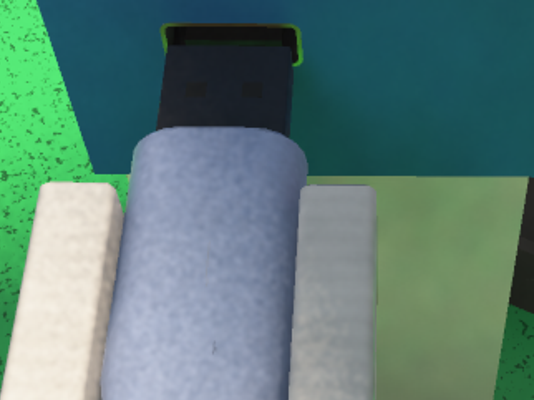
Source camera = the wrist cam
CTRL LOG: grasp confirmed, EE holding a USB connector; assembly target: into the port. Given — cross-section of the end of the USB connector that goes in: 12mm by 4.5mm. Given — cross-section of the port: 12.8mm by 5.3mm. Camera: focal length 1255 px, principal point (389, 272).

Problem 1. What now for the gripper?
It's lined up and straight, so push it straight in.
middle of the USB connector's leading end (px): (231, 59)
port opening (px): (232, 44)
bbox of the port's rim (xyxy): [163, 25, 299, 63]
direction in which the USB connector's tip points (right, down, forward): [0.01, -0.85, 0.53]
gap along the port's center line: 1.7 mm
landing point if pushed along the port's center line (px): (232, 46)
